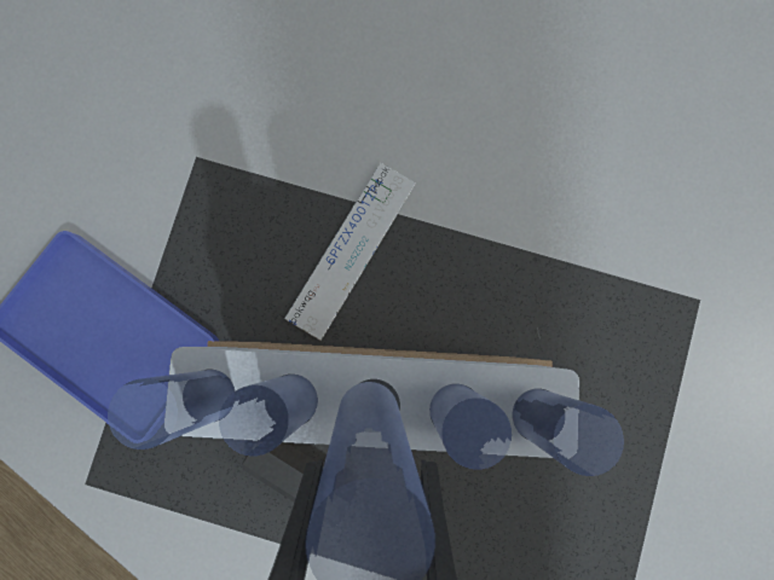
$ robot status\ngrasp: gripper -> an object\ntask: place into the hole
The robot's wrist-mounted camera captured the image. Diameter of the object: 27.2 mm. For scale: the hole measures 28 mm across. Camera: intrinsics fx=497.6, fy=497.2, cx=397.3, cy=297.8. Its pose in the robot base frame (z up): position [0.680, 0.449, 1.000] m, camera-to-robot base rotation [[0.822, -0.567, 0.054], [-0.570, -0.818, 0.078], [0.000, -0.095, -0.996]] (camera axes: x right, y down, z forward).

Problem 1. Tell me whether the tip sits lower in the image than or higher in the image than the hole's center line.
Higher
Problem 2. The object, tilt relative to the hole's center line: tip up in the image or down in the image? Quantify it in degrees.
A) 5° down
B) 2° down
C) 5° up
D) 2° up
C
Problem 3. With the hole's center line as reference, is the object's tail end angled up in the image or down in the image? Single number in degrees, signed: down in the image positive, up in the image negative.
5
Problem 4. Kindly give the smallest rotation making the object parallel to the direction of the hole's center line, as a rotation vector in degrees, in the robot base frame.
[-6, 0, 0]
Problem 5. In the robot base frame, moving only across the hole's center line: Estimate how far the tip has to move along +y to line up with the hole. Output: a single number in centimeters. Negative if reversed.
-0.2
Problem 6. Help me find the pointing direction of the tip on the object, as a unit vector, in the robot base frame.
[0.00, 0.11, -0.99]
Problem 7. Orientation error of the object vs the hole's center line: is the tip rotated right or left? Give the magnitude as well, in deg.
Left, 4°
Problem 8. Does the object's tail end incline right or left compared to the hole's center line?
Right
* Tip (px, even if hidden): (368, 411)
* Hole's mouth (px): (373, 405)
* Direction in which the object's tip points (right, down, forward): [-0.06, 0.00, 1.00]
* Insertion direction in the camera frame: [0.00, 0.09, 1.00]
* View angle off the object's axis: 13°
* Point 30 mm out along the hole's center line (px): (370, 413)
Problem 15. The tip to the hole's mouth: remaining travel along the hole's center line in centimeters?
Unclear from nearly end-on: roughly 1.7 to 4.5 cm. A look from the side would settle it.
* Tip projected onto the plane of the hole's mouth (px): (372, 403)
